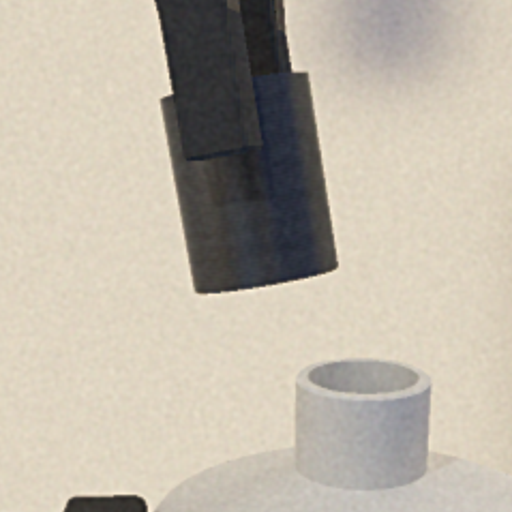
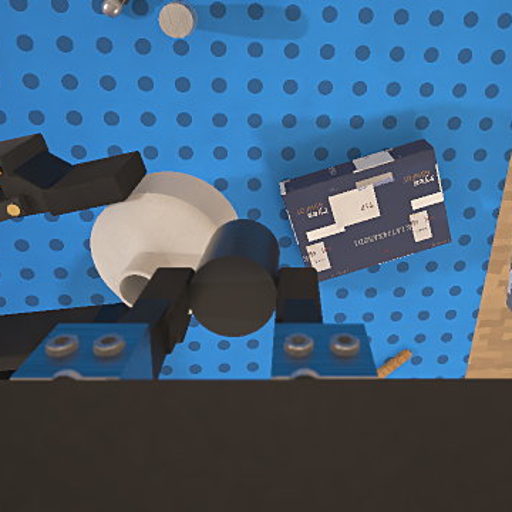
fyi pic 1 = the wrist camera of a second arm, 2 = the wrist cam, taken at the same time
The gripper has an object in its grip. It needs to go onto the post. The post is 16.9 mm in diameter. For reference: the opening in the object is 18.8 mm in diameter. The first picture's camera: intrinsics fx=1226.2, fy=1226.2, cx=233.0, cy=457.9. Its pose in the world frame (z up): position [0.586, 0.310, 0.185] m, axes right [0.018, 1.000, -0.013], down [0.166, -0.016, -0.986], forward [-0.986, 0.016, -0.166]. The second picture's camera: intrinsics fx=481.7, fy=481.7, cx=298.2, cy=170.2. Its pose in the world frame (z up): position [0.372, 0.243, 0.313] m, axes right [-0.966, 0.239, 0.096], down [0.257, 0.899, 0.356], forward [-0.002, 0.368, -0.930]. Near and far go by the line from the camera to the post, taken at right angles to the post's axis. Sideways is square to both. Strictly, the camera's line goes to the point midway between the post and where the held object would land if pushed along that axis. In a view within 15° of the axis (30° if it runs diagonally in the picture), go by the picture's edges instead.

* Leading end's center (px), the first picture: (266, 280)
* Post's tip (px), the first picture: (363, 376)
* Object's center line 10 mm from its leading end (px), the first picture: (255, 215)
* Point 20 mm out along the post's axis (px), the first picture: (368, 214)
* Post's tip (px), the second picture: (138, 291)
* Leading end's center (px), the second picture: (243, 253)
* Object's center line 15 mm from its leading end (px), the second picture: (238, 273)
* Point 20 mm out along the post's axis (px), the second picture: (112, 332)
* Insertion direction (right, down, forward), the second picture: [0.10, -0.40, 0.91]
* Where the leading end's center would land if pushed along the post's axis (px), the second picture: (245, 248)
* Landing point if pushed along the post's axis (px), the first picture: (266, 297)
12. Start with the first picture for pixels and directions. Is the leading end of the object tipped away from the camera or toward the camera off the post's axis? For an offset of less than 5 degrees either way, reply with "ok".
Toward
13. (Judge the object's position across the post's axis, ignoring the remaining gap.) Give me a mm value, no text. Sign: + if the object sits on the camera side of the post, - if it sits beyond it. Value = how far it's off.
-40.7
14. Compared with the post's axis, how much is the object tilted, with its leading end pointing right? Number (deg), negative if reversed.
+9.9
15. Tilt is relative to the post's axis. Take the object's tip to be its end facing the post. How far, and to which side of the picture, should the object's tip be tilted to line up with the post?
9.9° to the left
